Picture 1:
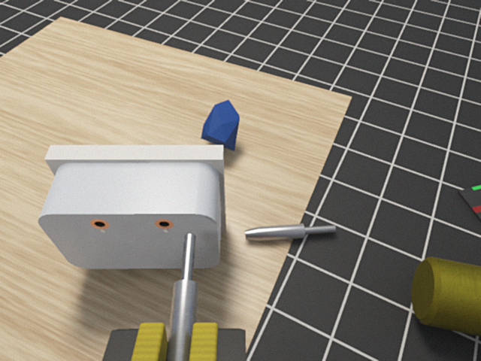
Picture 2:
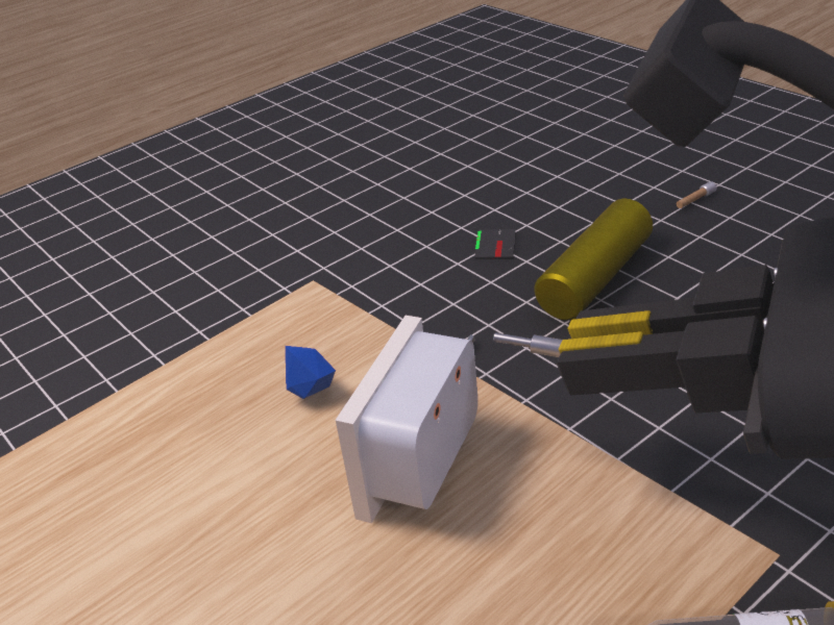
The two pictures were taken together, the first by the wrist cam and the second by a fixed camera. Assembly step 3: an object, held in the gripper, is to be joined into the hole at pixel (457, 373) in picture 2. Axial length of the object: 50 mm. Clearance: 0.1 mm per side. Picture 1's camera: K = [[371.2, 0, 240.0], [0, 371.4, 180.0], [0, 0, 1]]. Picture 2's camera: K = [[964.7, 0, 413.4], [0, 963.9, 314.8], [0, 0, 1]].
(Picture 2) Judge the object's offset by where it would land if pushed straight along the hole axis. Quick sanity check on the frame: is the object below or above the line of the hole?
Above
